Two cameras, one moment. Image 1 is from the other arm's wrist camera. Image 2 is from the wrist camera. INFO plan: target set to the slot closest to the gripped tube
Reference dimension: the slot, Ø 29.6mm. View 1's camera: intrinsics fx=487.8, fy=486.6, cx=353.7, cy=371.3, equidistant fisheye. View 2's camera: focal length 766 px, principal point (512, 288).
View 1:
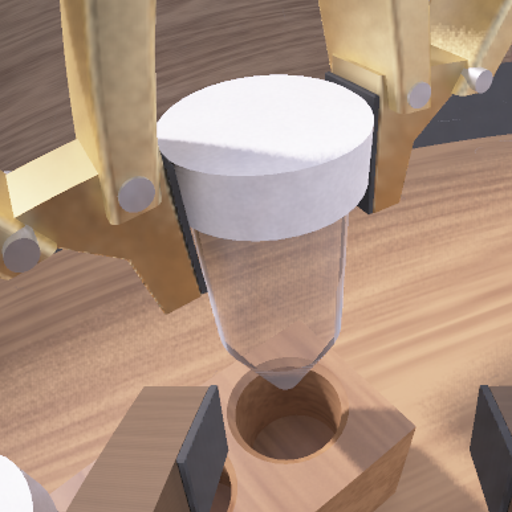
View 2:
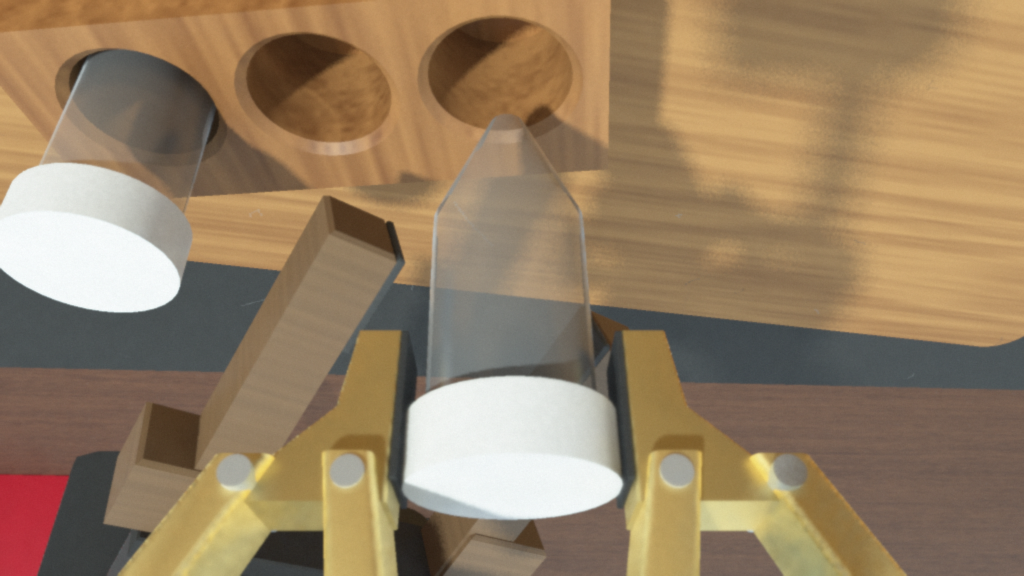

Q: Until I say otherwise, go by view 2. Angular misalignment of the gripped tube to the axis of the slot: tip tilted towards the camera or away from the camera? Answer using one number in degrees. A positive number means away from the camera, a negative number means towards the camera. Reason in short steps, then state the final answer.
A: Tip at (506, 126)
50 mm back along its center line: (510, 358)
If it were straight, that would be at (506, 353)
The difference has a component of 4.8 px away from the camera
At about 2.99 px/mm, that's 4.8 / 2.99 = 1.6 mm
Its back end leans asin(1.6 / 50) = 2° that way, so its tip points towards the camera
=> -2

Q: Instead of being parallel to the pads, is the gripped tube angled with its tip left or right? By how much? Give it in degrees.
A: 1° left

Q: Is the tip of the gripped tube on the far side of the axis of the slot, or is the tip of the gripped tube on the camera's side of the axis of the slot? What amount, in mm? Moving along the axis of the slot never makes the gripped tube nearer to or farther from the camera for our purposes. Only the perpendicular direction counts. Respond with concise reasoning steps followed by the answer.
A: View 2: tip at (506, 126), slot at (500, 85)
View 1: tip at (285, 378), slot at (287, 407)
Let g be the gap along the axis, d the offset away from view 2's camera, and s the offset to the right in view 2
s ≈ 1.3 mm
In view 2 it looks 7.6 mm out along the axis: 0.67 g + 0.74 d = 7.6
In view 1 it looks 7.3 mm out along the axis: 0.5 g - 0.79 d + 0.35 s = 7.3
Solving: g = 12.3 mm, d = -0.9 mm
=> 0.9 mm to the camera's side
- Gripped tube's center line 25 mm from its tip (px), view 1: (279, 315)
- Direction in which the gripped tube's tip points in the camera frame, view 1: [-0.06, 0.54, 0.84]
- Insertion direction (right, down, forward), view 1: [-0.03, 0.55, 0.83]
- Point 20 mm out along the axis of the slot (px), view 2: (499, 158)
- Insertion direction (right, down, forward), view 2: [0.00, -0.84, 0.55]
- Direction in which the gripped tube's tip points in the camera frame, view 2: [-0.01, -0.85, 0.52]
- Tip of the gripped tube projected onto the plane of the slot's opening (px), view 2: (506, 82)
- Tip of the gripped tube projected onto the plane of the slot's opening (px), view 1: (289, 402)

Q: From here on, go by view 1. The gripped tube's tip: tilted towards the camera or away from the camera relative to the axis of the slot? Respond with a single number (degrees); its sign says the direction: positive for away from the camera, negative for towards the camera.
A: 1
